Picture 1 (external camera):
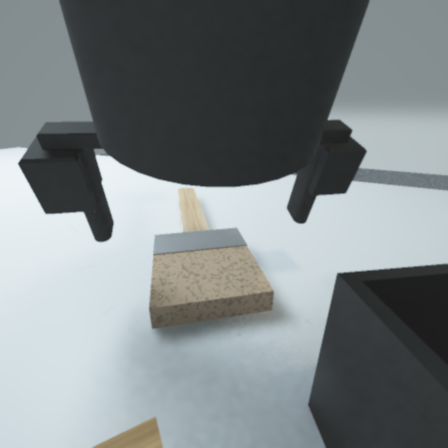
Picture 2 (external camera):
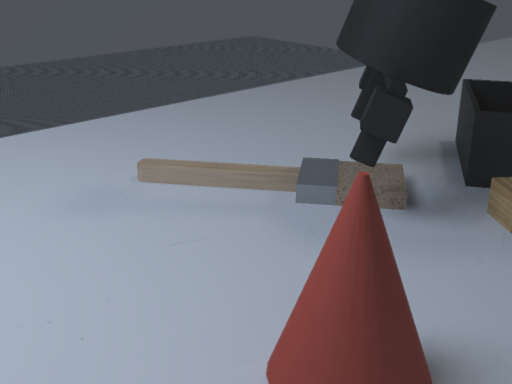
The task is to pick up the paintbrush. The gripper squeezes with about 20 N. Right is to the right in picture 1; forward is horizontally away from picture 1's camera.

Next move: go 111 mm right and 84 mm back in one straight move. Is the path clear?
No.
